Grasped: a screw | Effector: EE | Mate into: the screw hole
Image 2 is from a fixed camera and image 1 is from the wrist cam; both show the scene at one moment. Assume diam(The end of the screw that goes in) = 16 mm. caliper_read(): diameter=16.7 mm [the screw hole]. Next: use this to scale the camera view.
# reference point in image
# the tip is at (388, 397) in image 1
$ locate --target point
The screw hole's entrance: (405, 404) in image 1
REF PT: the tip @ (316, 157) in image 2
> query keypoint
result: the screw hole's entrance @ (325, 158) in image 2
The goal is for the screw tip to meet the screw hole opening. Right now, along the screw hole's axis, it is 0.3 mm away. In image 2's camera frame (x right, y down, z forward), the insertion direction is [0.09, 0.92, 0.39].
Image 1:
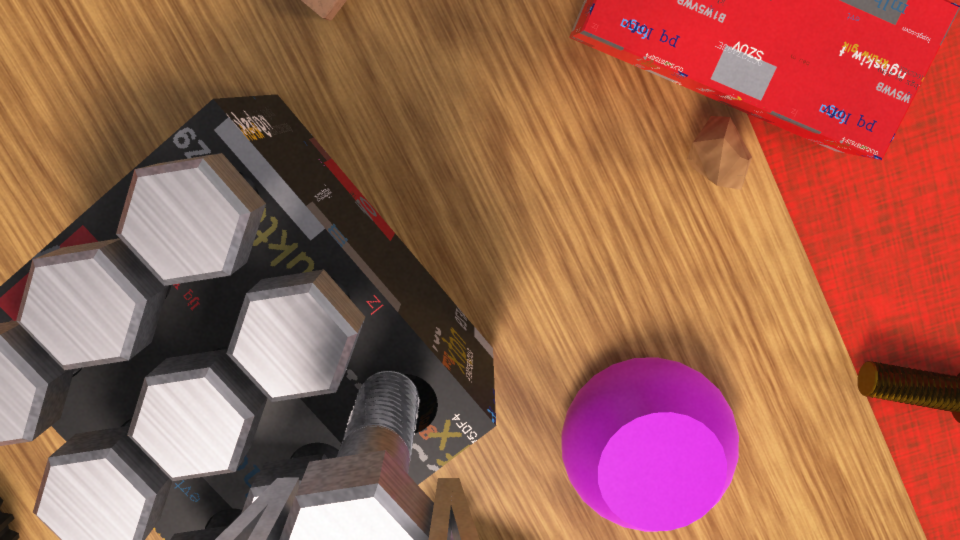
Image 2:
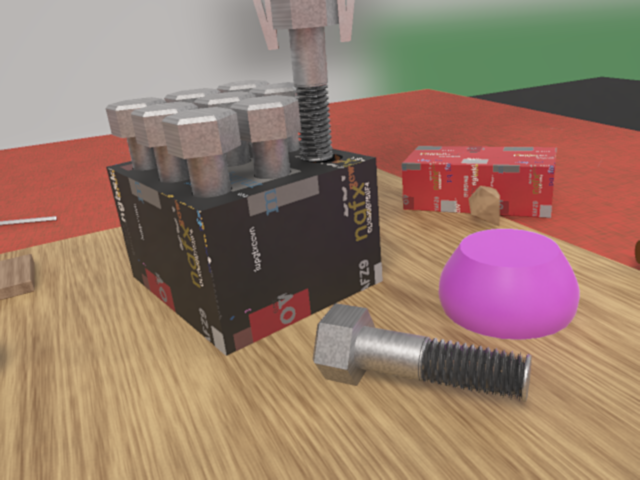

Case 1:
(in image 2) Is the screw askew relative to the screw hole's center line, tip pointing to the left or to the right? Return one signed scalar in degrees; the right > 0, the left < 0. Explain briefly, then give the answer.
Tip at (316, 157)
50 mm back along its center line: (307, 45)
If it were straight, that would be at (306, 45)
The difference has a component of 1.6 px to the right
At about 2.29 px/mm, that's 1.6 / 2.29 = 0.7 mm
Its back end leans asin(0.7 / 50) = 1° that way, so its tip points to the left
Final answer: -1
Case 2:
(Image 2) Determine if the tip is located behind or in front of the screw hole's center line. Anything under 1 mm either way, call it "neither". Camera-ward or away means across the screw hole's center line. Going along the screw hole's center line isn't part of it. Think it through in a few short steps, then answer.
Image 2: tip at (316, 157), screw hole at (325, 158)
Image 1: tip at (388, 397), screw hole at (405, 404)
Let g be the gap along the axis, d the offset away from image 2's camera, and s the offset to the right in image 2
s ≈ -4.1 mm
In image 2 it looks 0.8 mm out along the axis: 0.97 g + 0.25 d = 0.8
In image 1 it looks -0.7 mm out along the axis: 0.38 g - 0.89 d - 0.25 s = -0.7
Solving: g = 0.3 mm, d = 2.1 mm
Final answer: Behind
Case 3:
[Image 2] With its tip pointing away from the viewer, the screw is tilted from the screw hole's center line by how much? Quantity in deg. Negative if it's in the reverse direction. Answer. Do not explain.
1
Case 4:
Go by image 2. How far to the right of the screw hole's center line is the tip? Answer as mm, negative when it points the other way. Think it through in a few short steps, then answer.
Tip at (316, 157), screw hole at (325, 158)
Gap along the axis ≈ 0.3 mm
Pushed straight in, it lands at (316, 158)
Its miss has a component of 8.8 px to the left
Scale that way ≈ 2.12 px/mm
Offset = 8.8 / 2.12 = 4.2 mm
Final answer: -4.2
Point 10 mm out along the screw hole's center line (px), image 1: (402, 420)
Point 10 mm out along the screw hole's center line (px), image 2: (323, 137)
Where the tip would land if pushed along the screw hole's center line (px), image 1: (389, 397)
